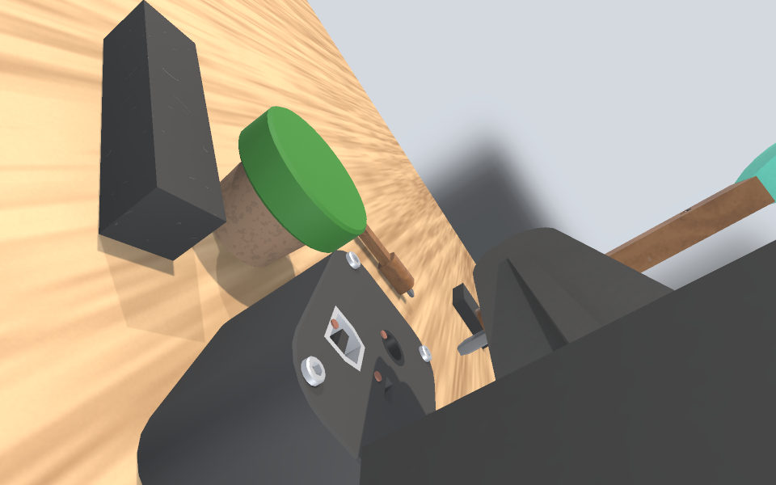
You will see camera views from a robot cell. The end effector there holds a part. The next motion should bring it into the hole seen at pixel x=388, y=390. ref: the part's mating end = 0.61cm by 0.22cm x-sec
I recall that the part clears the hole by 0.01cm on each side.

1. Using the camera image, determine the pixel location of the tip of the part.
(459, 350)

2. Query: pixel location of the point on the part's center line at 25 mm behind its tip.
(571, 290)

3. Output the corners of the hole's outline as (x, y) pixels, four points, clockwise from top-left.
(386, 376), (393, 384), (391, 406), (384, 397)

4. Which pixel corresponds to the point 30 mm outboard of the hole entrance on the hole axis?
(523, 320)

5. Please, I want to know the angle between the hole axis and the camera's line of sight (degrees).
66

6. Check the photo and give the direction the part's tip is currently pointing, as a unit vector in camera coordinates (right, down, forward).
[-0.85, 0.51, 0.16]

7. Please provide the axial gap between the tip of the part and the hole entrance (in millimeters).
15

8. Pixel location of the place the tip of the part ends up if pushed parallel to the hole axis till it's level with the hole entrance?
(397, 383)

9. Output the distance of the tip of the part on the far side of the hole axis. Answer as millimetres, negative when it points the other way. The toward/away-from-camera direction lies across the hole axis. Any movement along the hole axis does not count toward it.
6

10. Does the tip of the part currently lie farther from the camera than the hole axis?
Yes

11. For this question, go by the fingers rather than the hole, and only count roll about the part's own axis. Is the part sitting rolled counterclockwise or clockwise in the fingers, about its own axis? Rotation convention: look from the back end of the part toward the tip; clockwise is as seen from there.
Clockwise

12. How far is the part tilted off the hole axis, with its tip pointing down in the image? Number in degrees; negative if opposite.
1

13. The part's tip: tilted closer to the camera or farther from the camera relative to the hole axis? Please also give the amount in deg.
6° closer

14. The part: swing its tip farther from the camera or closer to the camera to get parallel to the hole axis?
Farther

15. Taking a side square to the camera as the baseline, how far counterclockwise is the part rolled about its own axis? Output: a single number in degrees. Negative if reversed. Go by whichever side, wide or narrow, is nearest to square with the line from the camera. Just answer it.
7

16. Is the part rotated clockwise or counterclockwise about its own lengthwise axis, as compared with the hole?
Clockwise

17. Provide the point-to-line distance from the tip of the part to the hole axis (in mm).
6
